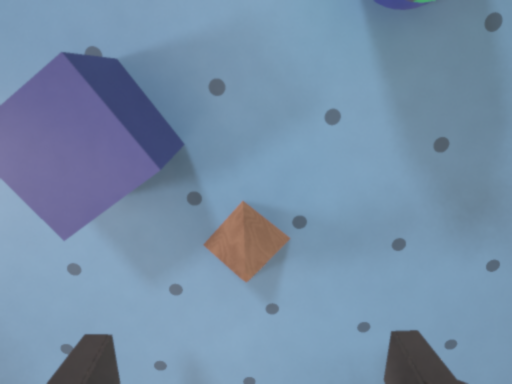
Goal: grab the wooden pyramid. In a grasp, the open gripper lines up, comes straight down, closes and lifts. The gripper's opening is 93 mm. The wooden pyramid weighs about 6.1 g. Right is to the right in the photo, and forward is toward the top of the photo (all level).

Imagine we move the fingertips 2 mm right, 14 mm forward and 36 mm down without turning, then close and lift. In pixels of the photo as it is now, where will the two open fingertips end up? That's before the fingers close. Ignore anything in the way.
(147, 267) and (363, 265)

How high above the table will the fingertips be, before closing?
18 mm

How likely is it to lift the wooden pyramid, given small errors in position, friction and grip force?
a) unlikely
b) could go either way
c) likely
b
